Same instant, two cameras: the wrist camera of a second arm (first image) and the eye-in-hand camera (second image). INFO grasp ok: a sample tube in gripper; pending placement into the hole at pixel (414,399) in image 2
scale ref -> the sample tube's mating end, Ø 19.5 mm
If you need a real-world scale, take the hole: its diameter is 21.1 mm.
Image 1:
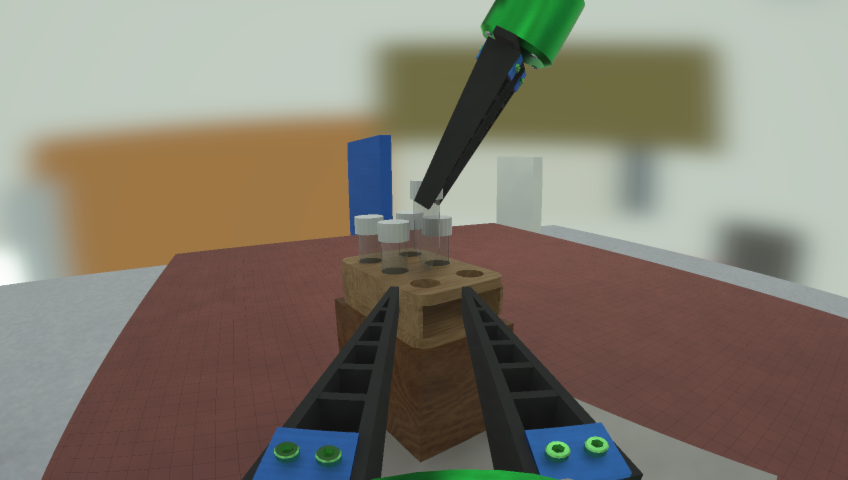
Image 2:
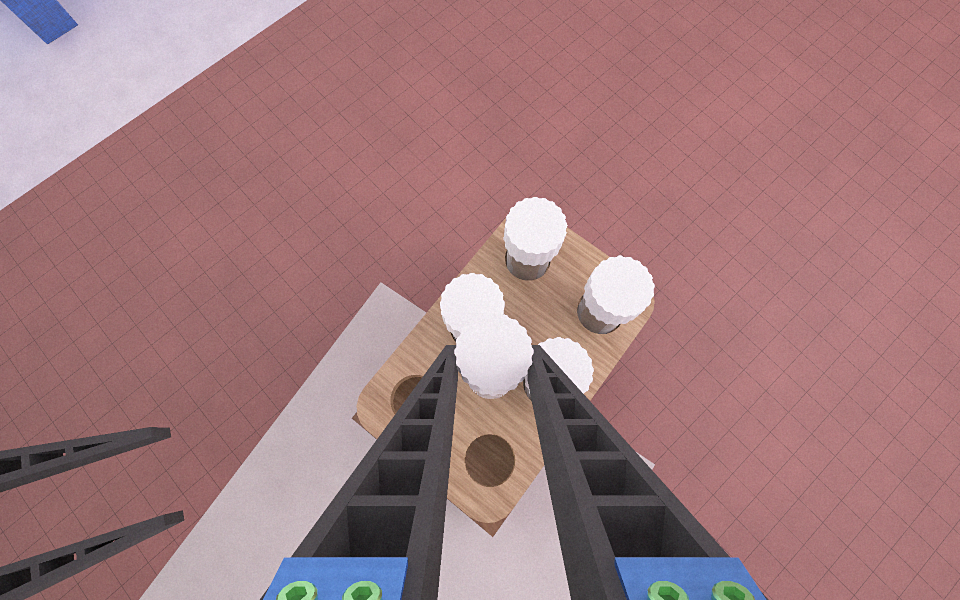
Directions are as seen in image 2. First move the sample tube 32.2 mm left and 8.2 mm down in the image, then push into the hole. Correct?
Yes. It's already straight, so go ahead.
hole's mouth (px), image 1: (425, 283)
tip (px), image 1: (427, 269)
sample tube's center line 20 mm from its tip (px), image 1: (427, 244)
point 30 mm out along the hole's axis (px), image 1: (424, 240)
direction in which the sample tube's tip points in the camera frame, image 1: [0.01, 0.98, 0.22]
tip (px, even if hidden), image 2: (489, 379)
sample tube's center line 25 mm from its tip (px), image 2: (491, 371)
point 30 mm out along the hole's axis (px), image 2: (405, 391)
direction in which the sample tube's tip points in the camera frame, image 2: [0.00, 0.27, 0.96]
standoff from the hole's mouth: 0.5 mm
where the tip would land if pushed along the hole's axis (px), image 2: (489, 380)
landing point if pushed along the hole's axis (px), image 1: (427, 270)
